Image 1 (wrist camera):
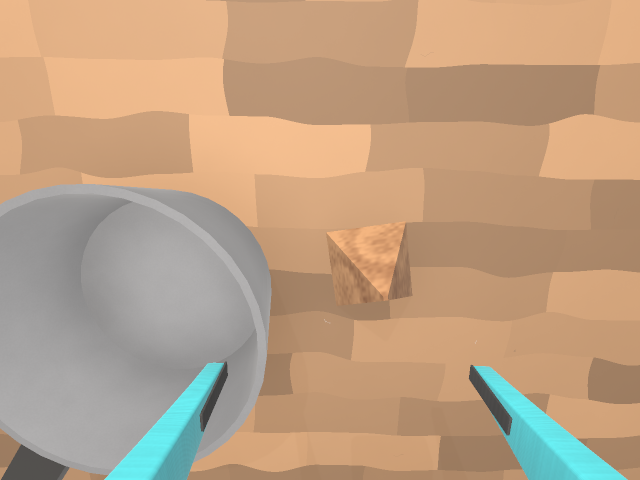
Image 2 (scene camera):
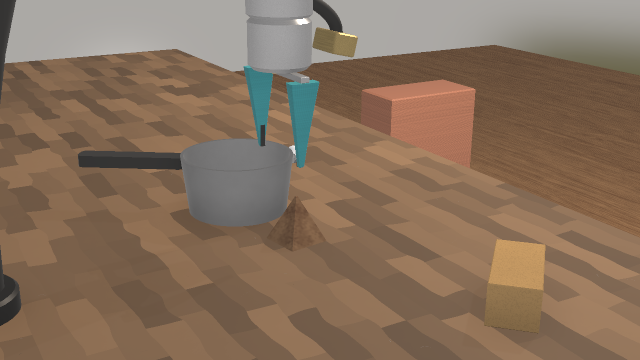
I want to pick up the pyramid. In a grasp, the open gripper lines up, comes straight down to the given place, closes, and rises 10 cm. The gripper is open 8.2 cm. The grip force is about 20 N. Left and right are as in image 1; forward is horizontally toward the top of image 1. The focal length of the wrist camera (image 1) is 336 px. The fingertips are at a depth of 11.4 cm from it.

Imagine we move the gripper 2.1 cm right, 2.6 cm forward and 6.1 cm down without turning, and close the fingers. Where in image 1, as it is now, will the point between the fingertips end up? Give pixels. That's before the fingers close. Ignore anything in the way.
(381, 250)

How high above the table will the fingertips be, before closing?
3.1 cm

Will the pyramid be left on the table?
Yes
